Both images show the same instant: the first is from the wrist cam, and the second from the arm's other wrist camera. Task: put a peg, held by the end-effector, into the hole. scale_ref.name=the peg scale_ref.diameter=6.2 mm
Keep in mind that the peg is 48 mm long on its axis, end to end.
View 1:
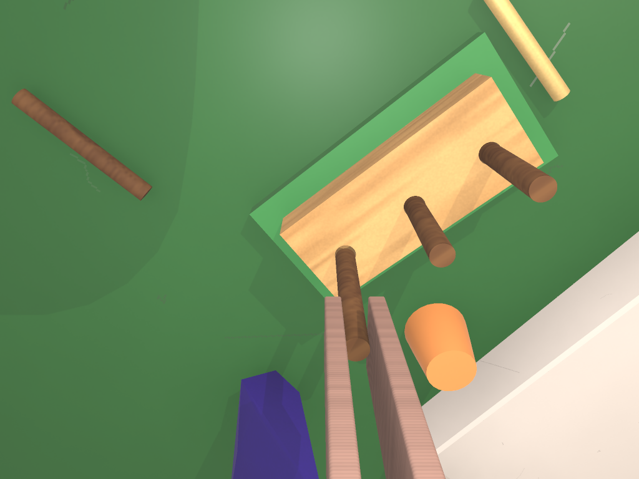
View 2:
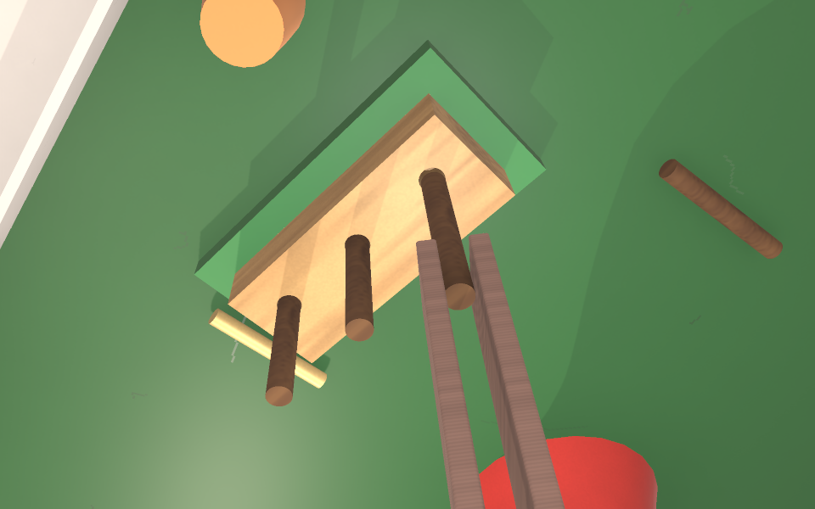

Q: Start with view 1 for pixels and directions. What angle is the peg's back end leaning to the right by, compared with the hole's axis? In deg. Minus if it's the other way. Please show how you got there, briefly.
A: Tip at (345, 257)
30 mm back along its center line: (351, 307)
If it were straight, that would be at (351, 307)
The difference has a component of 0.0 px to the left
At about 3.95 px/mm, that's 0.0 / 3.95 = 0.0 mm
Its back end leans asin(0.0 / 30) = 0° that way
Final answer: 0
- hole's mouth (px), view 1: (345, 254)
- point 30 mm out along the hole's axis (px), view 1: (351, 304)
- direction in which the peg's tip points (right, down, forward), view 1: [0.00, -0.39, 0.92]
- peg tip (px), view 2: (433, 183)
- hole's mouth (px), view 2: (432, 179)
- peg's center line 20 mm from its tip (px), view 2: (442, 224)
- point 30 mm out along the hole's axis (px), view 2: (446, 243)
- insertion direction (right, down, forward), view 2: [-0.07, -0.53, 0.84]
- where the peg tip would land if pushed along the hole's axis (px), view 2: (432, 180)
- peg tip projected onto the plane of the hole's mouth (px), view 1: (344, 254)
